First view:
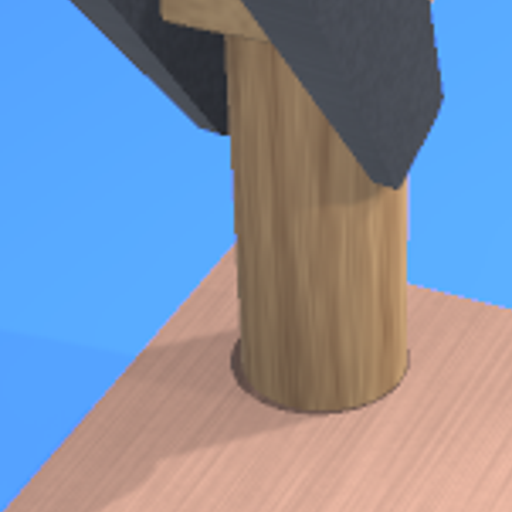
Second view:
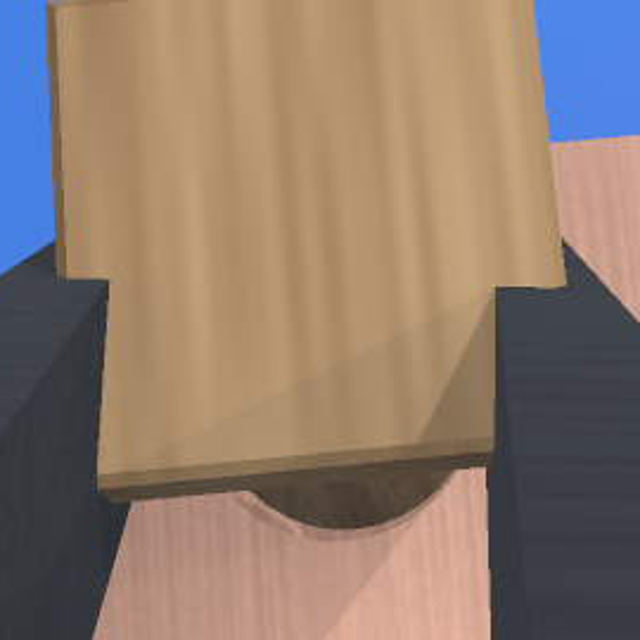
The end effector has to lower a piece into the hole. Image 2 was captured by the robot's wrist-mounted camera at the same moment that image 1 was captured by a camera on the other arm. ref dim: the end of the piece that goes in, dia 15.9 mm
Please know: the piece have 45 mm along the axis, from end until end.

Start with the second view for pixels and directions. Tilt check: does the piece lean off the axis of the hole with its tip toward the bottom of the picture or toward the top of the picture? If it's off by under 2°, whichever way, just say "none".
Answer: none
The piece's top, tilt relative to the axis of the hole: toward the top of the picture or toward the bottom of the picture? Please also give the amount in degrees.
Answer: 0.0°
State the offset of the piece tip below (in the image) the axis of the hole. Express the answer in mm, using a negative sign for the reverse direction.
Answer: 0
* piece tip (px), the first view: (324, 358)
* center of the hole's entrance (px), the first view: (319, 358)
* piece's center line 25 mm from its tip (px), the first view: (318, 136)
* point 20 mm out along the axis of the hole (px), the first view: (315, 183)
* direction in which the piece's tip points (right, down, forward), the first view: [0.04, 0.81, 0.58]
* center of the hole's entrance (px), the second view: (336, 397)
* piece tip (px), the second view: (344, 396)
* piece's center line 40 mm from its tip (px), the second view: (311, 241)
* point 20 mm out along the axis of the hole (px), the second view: (321, 332)
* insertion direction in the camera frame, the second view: [0.00, 0.33, 0.94]
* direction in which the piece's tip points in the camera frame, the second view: [0.00, 0.33, 0.94]
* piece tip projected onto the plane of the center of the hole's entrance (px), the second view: (344, 397)
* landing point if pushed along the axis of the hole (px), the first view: (324, 360)
